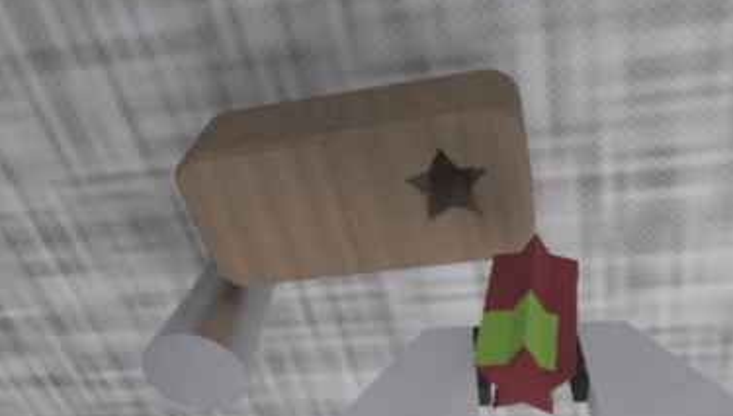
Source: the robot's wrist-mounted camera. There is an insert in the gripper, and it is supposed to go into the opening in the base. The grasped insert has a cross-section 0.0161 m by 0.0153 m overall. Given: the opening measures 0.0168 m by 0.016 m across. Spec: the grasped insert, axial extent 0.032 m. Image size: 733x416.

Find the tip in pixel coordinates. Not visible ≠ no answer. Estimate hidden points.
(535, 266)
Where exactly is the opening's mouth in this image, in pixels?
(446, 187)
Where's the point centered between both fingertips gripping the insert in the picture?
(522, 332)
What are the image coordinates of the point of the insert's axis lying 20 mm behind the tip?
(528, 335)
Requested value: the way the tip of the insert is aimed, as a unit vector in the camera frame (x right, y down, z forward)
[0.19, -0.55, 0.81]
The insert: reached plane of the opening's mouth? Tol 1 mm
no
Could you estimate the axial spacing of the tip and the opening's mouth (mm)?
10.5
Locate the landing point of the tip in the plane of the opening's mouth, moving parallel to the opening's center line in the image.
(533, 234)
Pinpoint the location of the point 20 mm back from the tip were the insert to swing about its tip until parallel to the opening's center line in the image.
(539, 337)
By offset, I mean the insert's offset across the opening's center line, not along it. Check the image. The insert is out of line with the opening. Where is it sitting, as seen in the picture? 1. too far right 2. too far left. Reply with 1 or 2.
1
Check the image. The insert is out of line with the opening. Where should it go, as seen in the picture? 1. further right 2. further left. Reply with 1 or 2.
2
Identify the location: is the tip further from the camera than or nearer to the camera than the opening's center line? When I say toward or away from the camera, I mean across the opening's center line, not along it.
further
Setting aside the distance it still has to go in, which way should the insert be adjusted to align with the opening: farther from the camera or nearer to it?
Nearer
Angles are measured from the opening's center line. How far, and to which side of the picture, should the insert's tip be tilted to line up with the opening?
5.8° to the left
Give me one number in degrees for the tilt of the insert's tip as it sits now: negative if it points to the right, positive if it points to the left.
-5.8°
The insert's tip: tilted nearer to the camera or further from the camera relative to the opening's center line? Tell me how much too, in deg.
0.9° further
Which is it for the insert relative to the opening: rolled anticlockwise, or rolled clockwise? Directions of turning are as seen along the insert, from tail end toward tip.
clockwise
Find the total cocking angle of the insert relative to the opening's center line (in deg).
5.9
